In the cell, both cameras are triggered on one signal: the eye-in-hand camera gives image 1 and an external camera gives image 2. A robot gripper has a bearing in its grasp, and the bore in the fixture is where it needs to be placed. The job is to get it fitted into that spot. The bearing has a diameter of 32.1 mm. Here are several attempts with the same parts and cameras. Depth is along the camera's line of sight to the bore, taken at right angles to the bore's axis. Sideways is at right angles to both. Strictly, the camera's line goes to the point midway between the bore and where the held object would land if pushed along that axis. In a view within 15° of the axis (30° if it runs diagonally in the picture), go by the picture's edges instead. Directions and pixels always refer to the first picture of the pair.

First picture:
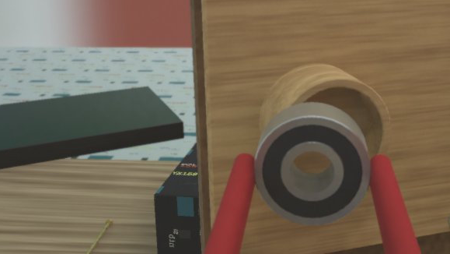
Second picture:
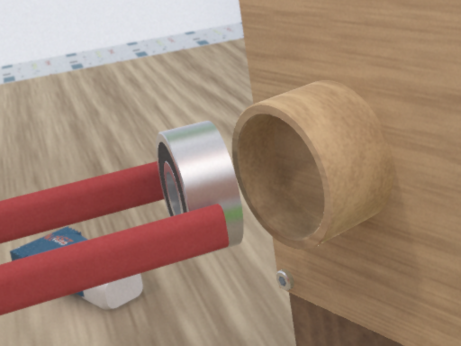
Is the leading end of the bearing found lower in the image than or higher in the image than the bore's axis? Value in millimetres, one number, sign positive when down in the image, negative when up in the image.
0.5

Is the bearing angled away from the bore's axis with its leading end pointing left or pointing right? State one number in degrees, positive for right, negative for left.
19

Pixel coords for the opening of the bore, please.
(335, 138)

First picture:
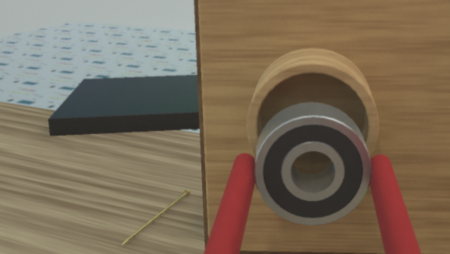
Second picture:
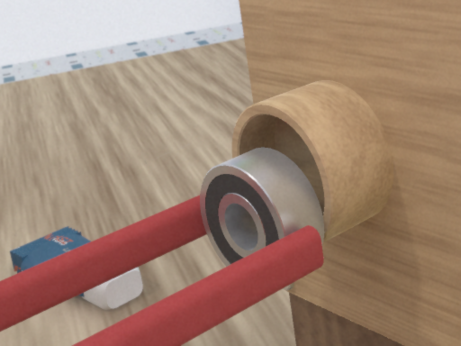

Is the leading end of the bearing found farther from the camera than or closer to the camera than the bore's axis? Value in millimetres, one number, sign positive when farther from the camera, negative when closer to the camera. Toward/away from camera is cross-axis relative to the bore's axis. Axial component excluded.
8.0

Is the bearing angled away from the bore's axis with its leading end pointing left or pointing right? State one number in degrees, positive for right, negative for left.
-3

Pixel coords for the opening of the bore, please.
(312, 127)

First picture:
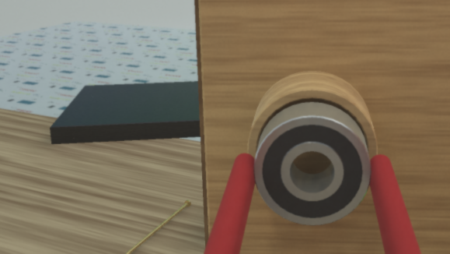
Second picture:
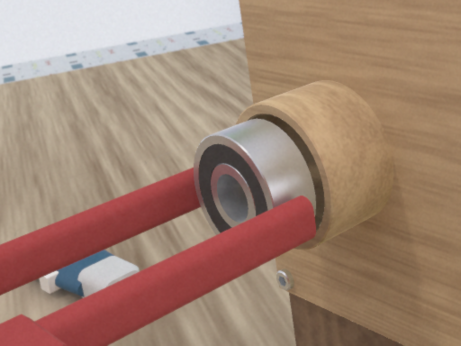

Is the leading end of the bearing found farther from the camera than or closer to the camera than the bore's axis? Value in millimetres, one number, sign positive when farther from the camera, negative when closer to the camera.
0.0

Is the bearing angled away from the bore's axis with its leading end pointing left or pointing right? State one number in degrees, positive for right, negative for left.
0

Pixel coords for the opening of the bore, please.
(312, 151)

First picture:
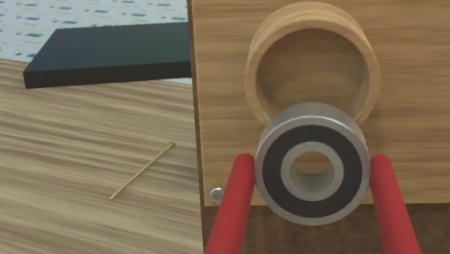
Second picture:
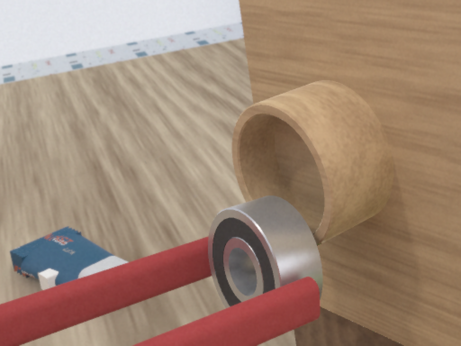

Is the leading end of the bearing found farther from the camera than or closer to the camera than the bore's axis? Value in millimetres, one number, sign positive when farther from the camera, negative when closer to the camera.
21.1

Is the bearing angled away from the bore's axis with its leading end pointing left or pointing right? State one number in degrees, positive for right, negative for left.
2

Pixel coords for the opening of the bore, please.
(312, 84)

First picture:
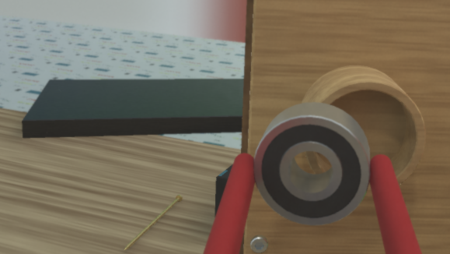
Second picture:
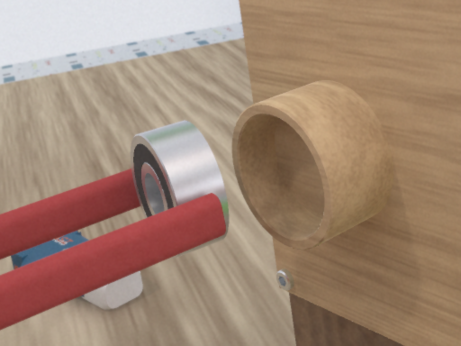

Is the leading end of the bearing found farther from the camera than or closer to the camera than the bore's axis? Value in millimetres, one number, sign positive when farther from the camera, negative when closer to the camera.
-7.2

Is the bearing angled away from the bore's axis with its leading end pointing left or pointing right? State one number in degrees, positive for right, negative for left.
11

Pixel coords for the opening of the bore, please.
(365, 140)

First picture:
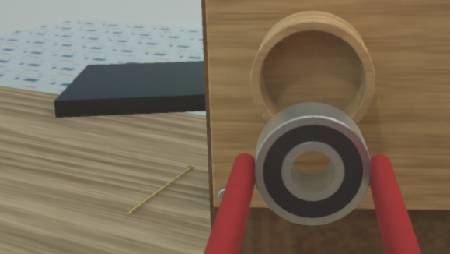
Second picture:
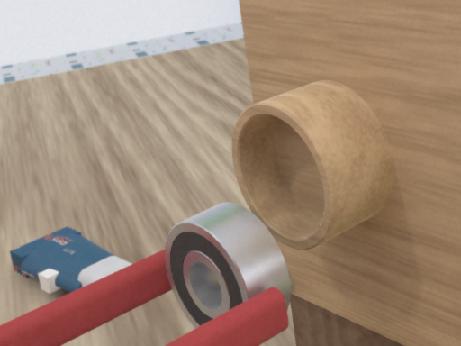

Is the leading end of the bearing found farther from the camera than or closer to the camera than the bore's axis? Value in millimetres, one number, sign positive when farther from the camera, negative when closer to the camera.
18.1

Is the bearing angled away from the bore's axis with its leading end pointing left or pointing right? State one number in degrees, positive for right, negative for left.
-3

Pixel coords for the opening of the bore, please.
(312, 82)
